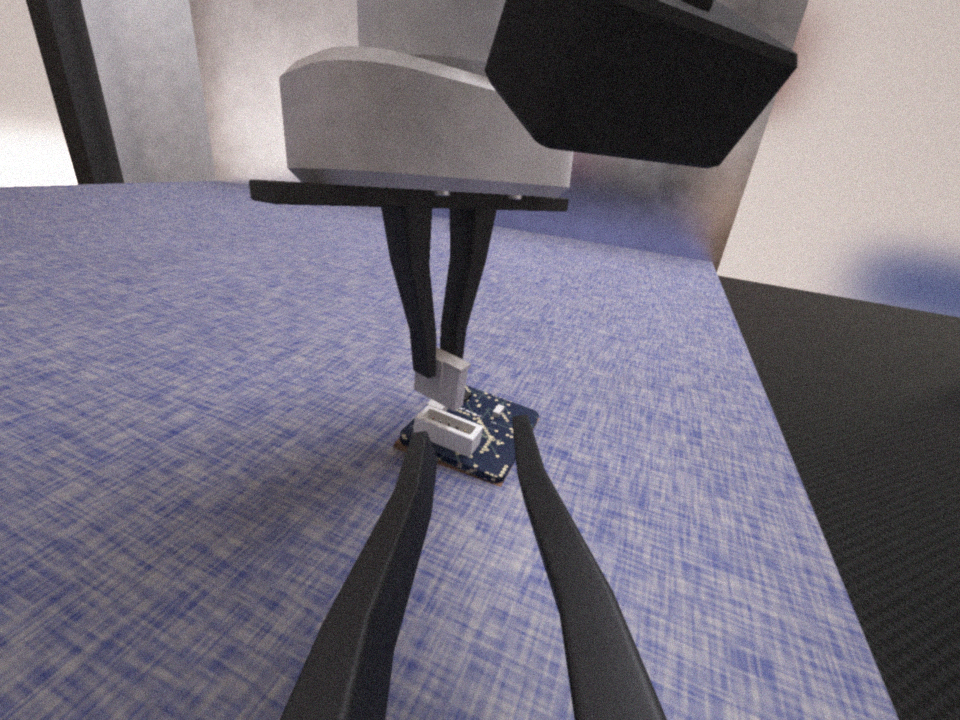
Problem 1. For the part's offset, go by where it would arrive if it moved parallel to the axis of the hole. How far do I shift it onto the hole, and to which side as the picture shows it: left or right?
7 mm to the right
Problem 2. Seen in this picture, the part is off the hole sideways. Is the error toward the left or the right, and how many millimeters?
Toward the left, 7 mm
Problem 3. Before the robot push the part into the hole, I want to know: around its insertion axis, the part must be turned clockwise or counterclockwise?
Counterclockwise
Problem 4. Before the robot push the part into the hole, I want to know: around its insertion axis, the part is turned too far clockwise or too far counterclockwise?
Too far clockwise
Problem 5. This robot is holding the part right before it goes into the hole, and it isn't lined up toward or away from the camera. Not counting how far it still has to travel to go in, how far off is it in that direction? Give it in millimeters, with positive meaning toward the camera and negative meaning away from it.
-3 mm
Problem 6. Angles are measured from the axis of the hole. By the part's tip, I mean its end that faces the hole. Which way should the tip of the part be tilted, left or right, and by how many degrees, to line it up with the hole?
Left, 2 degrees
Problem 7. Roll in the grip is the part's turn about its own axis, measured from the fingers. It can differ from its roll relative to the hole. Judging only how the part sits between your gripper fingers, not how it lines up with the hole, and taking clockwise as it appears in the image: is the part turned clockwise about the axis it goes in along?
No
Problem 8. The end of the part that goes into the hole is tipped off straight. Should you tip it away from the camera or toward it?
toward
